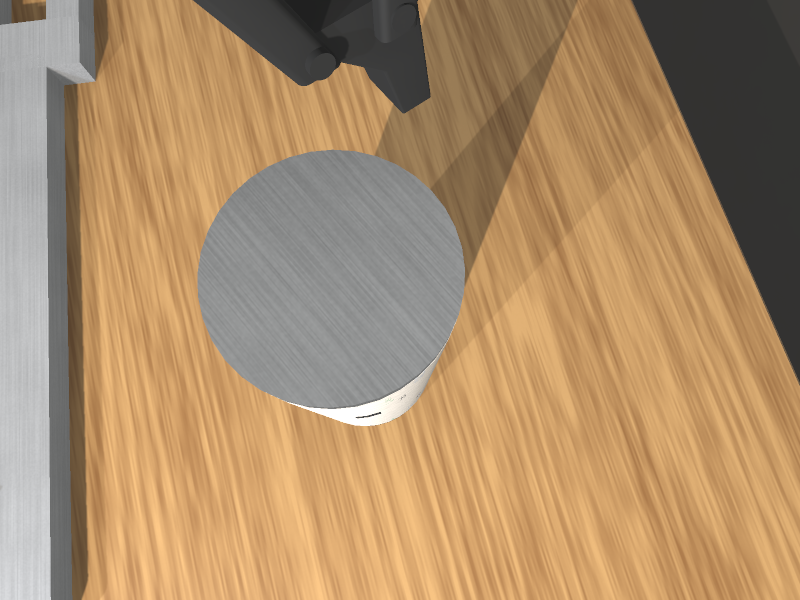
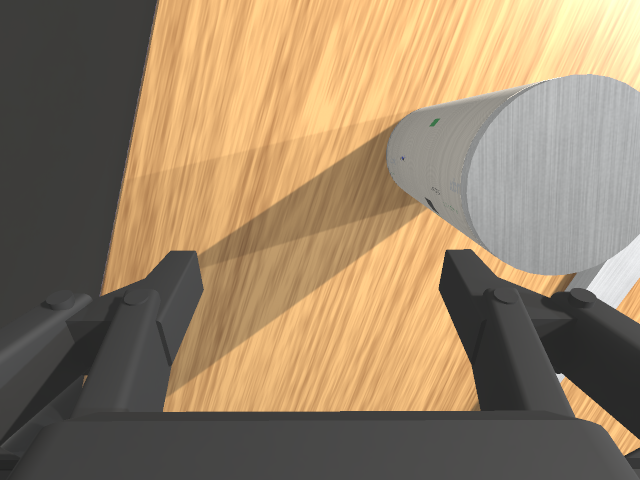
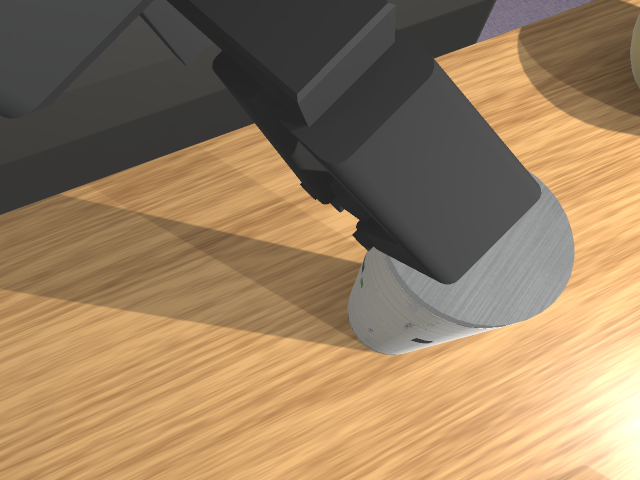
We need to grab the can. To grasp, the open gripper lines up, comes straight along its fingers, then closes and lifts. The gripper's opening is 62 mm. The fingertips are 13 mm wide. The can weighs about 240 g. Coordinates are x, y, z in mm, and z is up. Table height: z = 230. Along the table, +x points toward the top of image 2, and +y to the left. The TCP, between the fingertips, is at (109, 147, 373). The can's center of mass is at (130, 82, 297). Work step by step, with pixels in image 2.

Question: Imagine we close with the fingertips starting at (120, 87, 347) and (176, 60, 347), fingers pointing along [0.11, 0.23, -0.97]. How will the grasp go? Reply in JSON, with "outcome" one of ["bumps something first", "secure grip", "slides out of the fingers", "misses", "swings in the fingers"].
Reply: Open fingertips: (512, 206) and (635, 6)
Their height above the table: 117 mm
Way in: a finger hits the can at (575, 237).
Answer: {"outcome": "bumps something first"}
